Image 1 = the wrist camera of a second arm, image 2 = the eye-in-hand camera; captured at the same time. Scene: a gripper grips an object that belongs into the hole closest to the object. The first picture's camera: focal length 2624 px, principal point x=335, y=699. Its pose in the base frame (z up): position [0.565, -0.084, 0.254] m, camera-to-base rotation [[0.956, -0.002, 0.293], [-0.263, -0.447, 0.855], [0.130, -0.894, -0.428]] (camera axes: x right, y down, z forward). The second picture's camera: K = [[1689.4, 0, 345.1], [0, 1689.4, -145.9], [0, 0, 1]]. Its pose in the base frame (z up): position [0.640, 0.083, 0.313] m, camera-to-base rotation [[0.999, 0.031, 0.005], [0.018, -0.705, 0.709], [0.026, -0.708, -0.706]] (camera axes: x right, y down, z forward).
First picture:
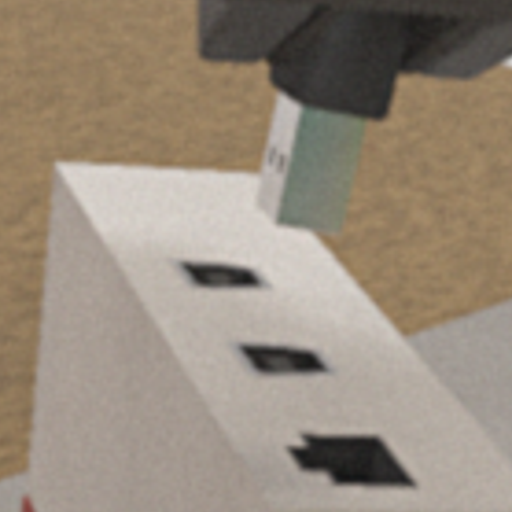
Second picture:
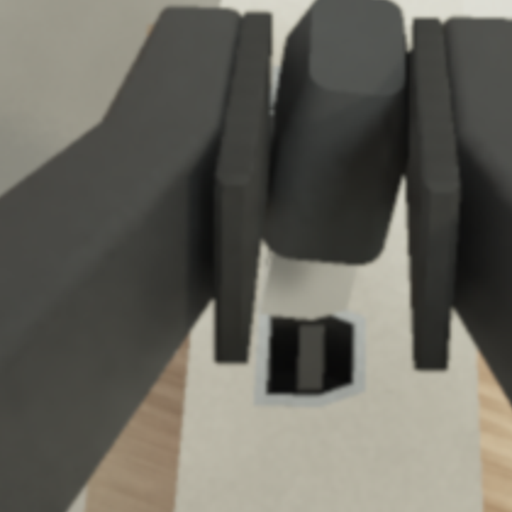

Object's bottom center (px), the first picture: x=299, y=222
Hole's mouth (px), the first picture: x=284, y=360
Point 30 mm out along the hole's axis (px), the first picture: x=321, y=66
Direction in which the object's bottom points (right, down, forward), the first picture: [-0.22, 0.91, 0.34]
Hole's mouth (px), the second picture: x=311, y=352
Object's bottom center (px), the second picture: x=304, y=279
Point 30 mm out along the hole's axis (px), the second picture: x=315, y=164
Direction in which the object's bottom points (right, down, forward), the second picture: [-0.14, 0.74, 0.66]
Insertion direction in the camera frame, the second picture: [-0.03, 0.71, 0.71]
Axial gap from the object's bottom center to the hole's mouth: 14.8 mm
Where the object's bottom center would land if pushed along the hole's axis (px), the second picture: x=303, y=364
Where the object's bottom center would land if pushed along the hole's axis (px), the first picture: x=280, y=364
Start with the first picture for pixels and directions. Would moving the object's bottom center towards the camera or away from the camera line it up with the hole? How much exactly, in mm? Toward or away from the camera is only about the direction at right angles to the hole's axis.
Away, 1.4 mm
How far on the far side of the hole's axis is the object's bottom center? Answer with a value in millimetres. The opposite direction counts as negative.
-1.4
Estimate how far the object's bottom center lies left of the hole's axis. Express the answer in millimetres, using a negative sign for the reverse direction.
0.3
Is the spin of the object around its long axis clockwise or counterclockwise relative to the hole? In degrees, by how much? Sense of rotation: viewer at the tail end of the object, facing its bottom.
0°
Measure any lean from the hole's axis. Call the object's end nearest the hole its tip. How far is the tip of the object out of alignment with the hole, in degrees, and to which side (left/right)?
5 degrees, left
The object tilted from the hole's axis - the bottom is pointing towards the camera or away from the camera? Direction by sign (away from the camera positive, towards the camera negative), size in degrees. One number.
-5
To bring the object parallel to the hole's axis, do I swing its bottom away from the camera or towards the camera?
Away
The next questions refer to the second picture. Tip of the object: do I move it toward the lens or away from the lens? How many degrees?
Away from the lens, 3°
